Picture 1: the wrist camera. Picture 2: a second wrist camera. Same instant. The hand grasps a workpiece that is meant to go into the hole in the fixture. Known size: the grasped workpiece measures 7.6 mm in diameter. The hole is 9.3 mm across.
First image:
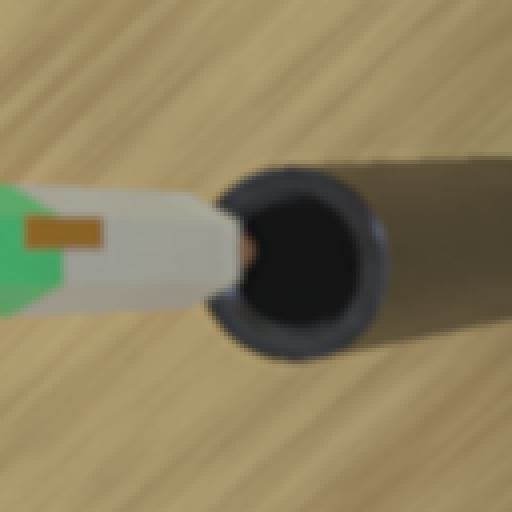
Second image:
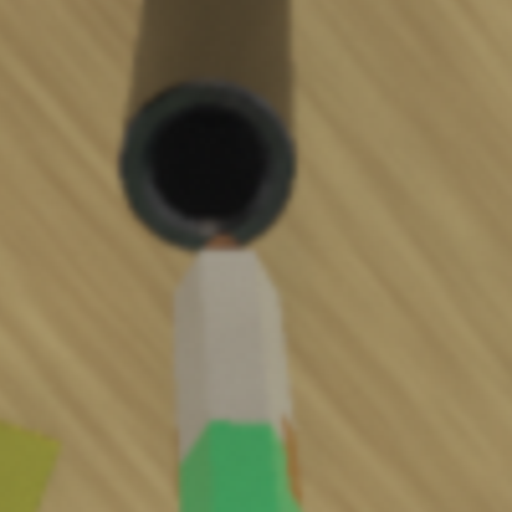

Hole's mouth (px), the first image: (289, 264)
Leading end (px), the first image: (250, 251)
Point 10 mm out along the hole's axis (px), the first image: (245, 269)
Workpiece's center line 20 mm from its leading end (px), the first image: (156, 250)
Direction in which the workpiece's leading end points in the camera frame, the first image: [0.49, 0.06, 0.87]
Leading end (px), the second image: (222, 235)
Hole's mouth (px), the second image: (207, 169)
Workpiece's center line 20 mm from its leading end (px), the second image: (228, 326)
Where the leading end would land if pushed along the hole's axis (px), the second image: (224, 186)
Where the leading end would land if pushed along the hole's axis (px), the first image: (306, 244)
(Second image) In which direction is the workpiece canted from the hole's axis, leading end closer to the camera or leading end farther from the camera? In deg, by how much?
1 degree closer
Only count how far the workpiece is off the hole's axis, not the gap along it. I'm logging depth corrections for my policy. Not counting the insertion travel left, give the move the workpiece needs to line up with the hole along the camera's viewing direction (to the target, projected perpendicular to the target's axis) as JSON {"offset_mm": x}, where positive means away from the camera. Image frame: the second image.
{"offset_mm": -1}
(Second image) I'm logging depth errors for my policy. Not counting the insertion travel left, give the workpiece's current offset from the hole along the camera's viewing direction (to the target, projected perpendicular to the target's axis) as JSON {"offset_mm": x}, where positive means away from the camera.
{"offset_mm": 1}
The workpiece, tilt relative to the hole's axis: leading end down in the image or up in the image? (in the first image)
Down
